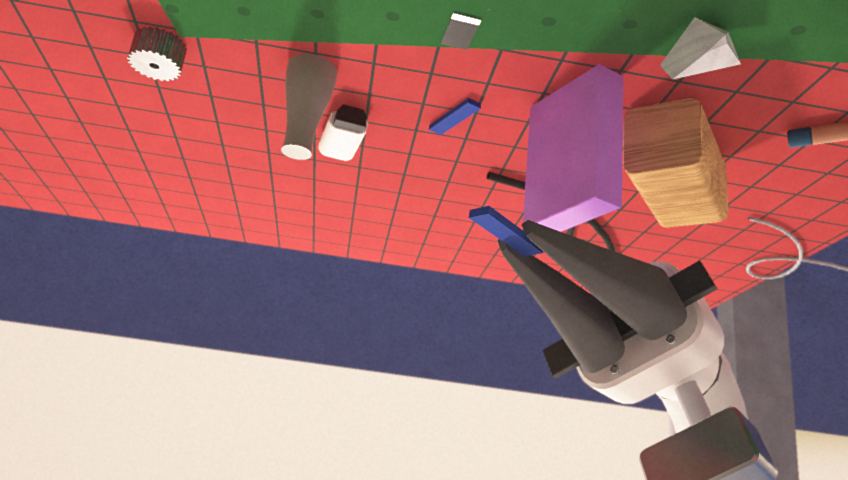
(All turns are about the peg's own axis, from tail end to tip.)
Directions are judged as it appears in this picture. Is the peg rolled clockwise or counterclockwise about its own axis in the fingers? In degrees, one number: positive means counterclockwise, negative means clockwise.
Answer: -26
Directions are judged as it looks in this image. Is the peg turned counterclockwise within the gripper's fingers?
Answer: No
